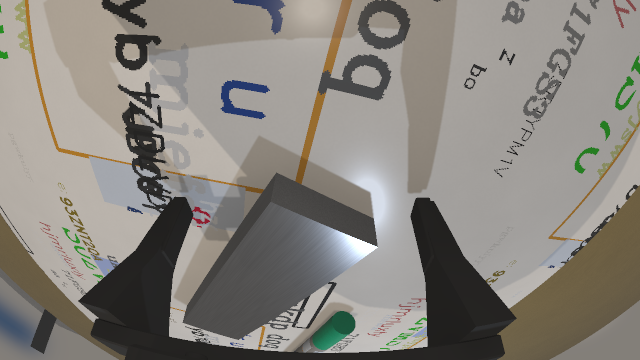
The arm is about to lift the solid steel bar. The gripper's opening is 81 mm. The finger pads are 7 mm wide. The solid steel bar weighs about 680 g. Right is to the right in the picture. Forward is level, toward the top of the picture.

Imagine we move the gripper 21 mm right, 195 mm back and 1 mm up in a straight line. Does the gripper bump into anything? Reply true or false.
true
